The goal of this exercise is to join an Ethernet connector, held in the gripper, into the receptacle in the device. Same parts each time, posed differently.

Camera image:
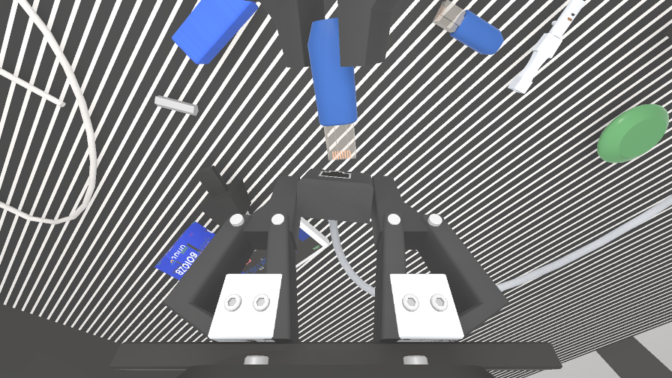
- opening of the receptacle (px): [335, 174]

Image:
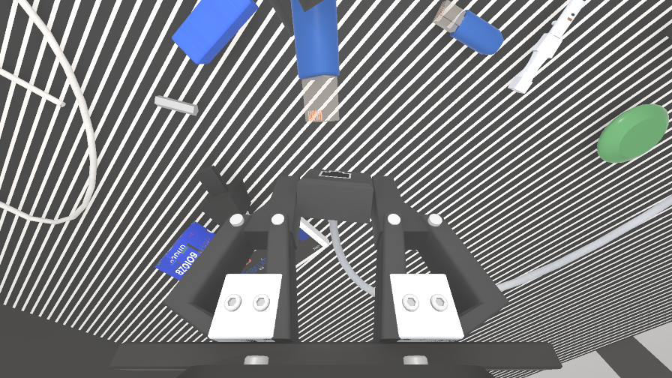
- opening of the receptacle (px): [335, 174]

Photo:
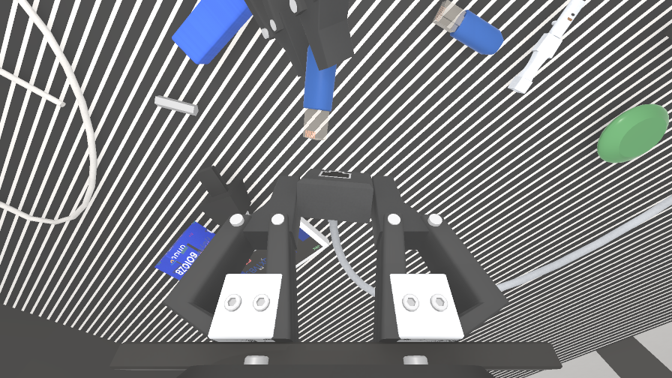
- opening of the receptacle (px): [335, 174]

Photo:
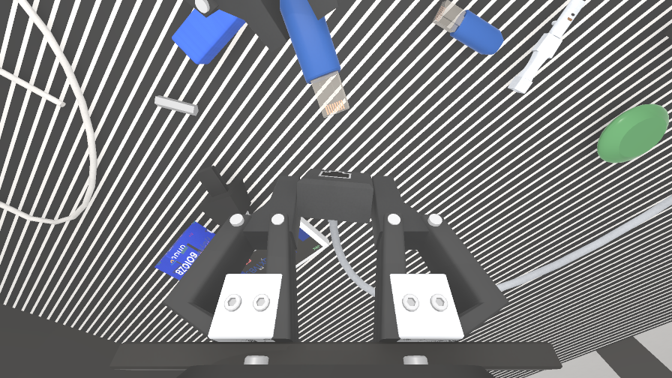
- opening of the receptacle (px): [335, 174]

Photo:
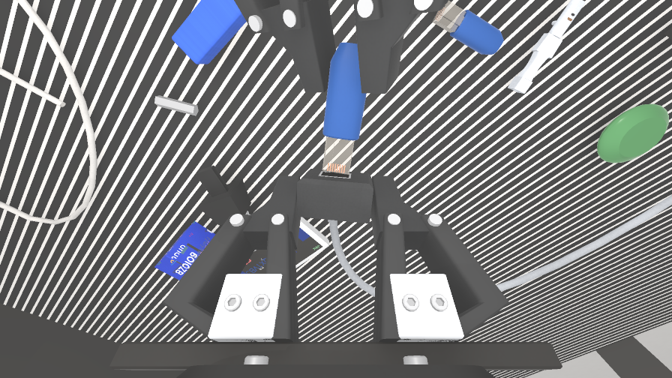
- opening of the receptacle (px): [335, 174]

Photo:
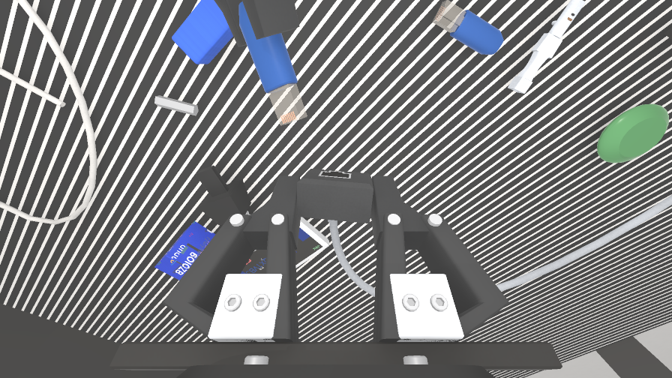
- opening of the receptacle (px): [335, 174]

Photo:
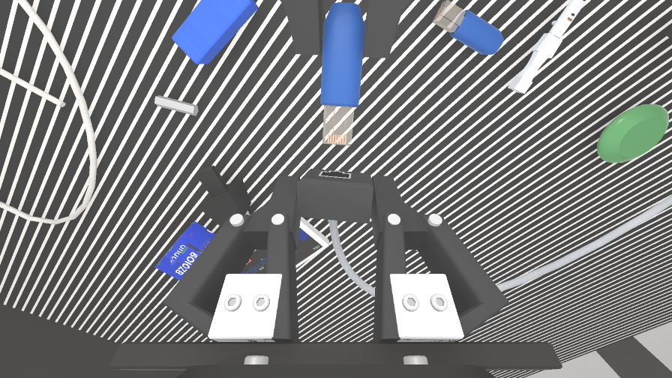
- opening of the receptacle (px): [335, 174]

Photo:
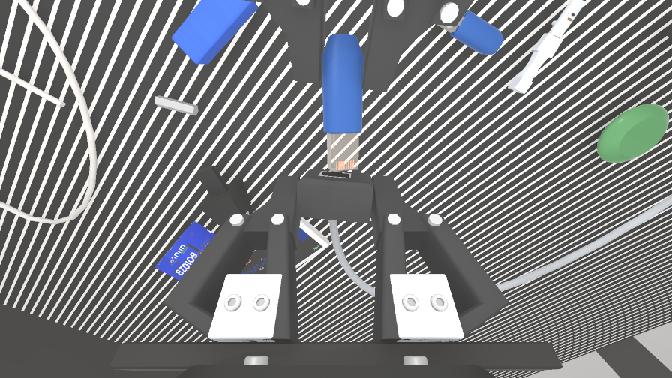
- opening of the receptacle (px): [335, 174]
